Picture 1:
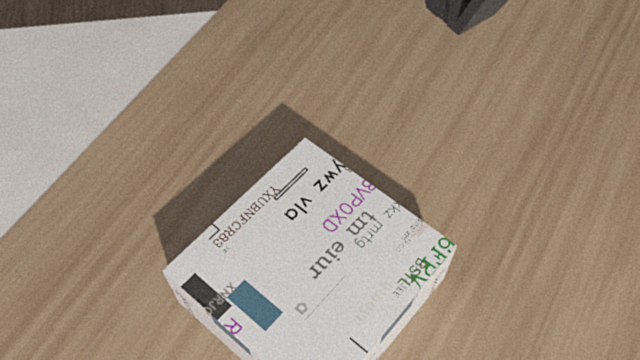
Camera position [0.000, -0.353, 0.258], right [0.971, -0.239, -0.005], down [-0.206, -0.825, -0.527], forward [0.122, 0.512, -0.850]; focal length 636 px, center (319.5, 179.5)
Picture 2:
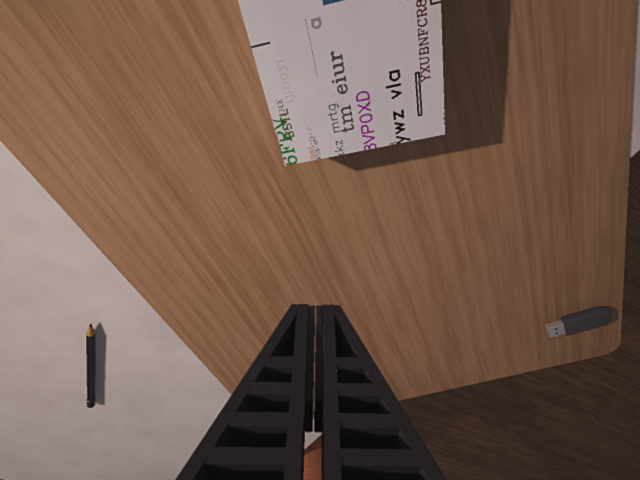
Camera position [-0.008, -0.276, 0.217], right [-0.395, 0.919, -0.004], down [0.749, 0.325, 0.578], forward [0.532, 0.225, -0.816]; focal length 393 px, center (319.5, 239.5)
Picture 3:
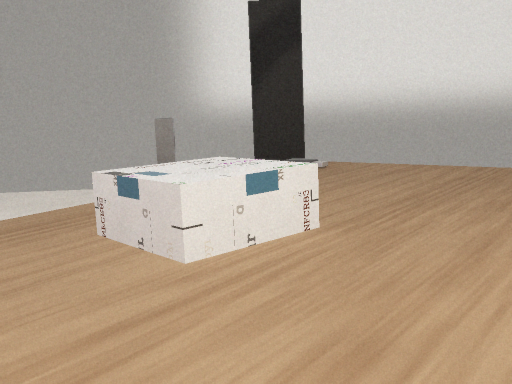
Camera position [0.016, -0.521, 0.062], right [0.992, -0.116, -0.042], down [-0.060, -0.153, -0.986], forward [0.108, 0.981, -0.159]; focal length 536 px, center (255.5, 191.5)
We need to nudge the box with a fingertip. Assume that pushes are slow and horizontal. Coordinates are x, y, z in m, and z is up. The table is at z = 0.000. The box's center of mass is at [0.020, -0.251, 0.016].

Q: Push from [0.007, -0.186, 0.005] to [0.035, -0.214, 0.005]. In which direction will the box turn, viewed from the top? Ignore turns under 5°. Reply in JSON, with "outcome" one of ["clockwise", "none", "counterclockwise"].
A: {"outcome": "clockwise"}
